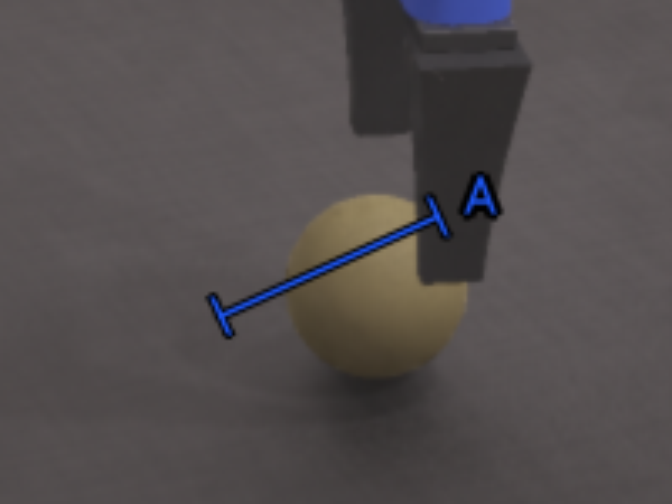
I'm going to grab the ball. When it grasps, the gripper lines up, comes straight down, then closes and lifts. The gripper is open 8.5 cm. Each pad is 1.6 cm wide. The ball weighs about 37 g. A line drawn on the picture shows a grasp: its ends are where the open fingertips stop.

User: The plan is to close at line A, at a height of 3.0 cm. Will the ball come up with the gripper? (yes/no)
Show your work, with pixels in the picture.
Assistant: Open fingertips: [221, 316] and [437, 216]
Way in: clear.
The fingers overlap it by 1.9 cm from their tips.
Width at the pads: 4.6 cm
Once gripped, the pads press on it about 15° from head-on.
Weight: about 37 g
Center of mass: [376, 286], 0.9 cm horizontally from the middle of where it's gripped
The pads can hold that.
Answer: yes
